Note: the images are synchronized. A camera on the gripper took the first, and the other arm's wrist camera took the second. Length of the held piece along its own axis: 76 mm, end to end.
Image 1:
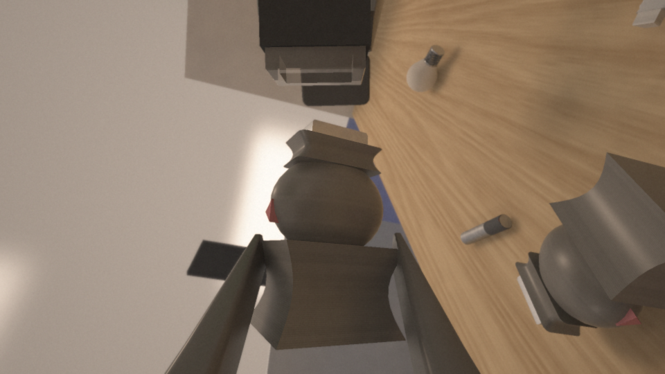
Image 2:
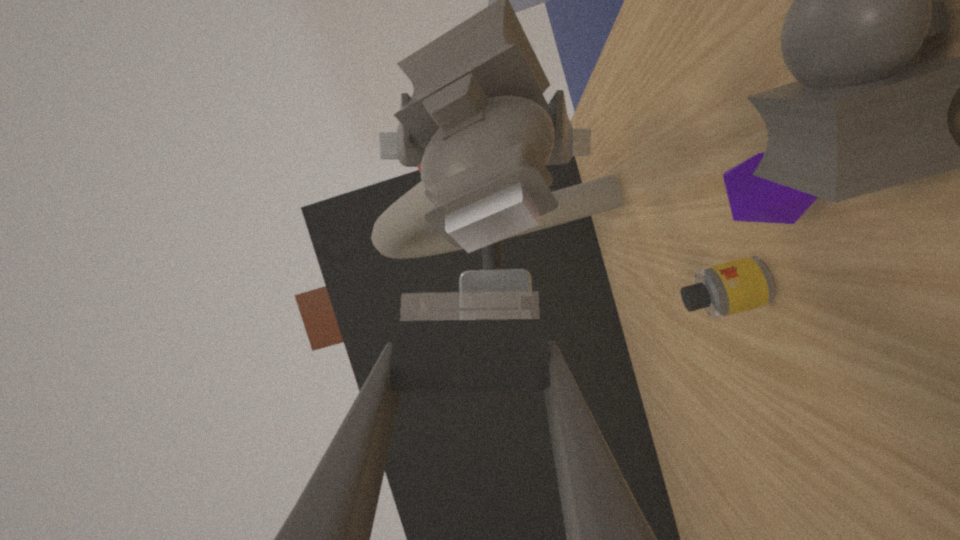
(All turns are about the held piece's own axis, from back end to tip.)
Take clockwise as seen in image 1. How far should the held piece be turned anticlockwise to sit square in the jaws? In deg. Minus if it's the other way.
+28
